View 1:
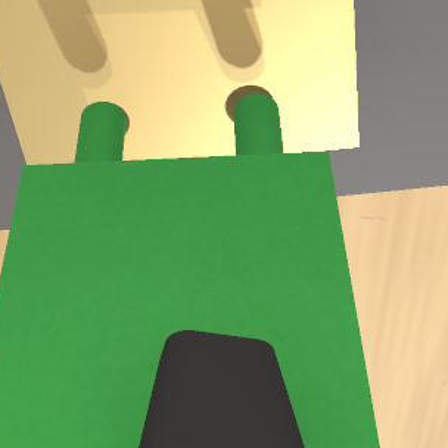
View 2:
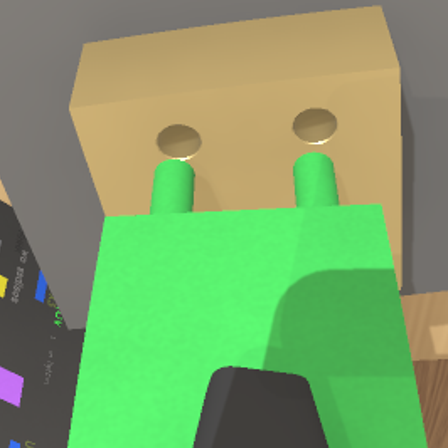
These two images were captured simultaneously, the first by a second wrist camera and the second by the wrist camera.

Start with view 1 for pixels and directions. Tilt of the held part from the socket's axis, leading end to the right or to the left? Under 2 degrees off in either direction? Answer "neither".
neither

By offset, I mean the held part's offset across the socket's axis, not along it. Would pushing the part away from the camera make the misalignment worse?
No

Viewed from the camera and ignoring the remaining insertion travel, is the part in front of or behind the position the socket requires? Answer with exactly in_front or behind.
in_front

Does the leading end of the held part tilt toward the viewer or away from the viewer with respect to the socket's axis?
Toward

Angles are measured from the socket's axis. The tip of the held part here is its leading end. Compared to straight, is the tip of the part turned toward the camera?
Yes

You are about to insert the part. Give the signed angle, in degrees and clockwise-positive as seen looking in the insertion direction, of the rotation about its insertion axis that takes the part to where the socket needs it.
-4.6°
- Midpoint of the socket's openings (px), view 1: (177, 114)
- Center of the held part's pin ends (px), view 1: (179, 112)
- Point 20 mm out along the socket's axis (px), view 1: (172, 215)
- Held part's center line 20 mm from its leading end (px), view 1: (177, 227)
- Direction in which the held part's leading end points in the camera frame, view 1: [0.00, -0.67, 0.74]
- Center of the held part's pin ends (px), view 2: (243, 169)
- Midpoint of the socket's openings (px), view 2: (246, 134)
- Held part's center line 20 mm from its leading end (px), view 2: (245, 272)
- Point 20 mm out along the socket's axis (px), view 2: (250, 239)
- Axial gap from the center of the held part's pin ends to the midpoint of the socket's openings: 4.0 mm
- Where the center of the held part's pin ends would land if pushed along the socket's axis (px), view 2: (243, 150)
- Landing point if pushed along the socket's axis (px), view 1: (180, 95)
